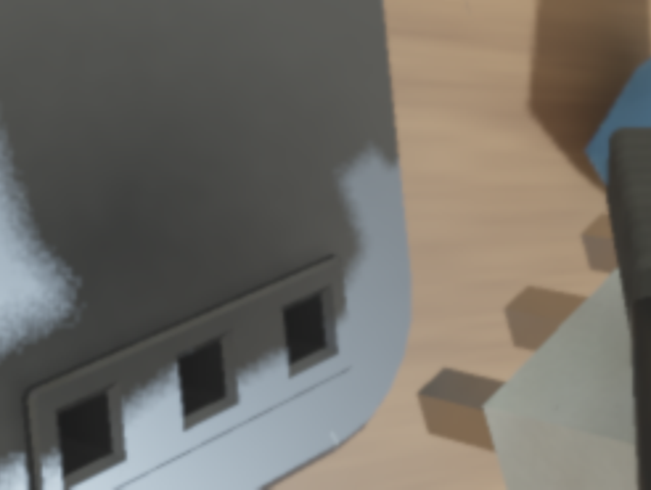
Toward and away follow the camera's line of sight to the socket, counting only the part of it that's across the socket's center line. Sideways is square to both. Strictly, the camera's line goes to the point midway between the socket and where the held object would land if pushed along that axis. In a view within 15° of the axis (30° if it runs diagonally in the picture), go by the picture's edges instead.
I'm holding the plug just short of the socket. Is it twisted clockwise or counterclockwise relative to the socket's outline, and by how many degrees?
Counterclockwise, 13.9 degrees.

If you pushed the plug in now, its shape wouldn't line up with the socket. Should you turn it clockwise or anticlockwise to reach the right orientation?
Turn it clockwise.

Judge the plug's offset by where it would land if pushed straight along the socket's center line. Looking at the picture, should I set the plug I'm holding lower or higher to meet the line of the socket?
lower

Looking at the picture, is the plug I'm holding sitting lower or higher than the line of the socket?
higher

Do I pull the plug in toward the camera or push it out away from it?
Pull it in toward the camera, 19 mm.

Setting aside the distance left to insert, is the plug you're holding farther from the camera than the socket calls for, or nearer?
Farther

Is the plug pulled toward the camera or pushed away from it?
pushed
